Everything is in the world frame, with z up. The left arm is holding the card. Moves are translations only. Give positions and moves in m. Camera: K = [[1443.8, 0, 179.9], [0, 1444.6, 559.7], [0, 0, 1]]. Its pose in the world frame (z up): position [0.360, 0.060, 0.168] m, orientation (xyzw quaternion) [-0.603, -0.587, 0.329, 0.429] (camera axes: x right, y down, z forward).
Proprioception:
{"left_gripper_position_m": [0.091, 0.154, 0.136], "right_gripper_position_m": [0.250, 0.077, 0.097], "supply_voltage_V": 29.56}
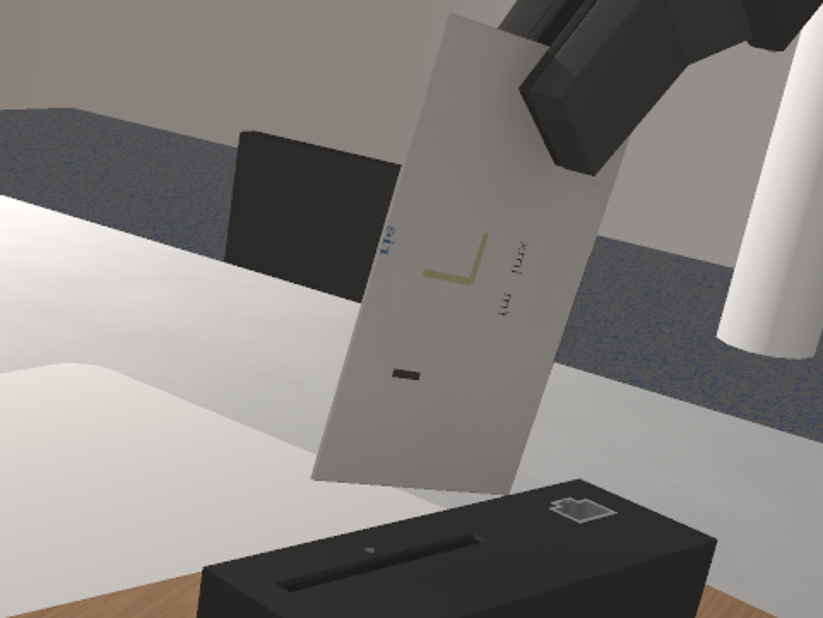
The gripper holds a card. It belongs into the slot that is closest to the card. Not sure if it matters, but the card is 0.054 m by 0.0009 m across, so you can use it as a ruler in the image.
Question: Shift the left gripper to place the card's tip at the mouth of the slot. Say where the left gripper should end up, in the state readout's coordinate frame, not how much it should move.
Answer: [0.093, 0.151, 0.121]

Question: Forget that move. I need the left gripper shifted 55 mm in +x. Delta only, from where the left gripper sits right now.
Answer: [0.055, 0.000, 0.000]
